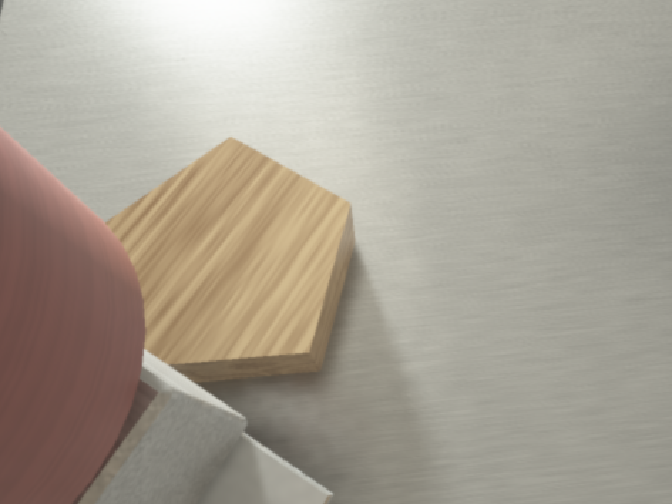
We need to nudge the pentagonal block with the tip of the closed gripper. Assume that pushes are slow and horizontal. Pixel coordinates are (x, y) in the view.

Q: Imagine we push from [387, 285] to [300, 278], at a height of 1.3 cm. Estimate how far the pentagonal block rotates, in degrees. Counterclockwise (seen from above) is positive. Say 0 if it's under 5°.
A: 0
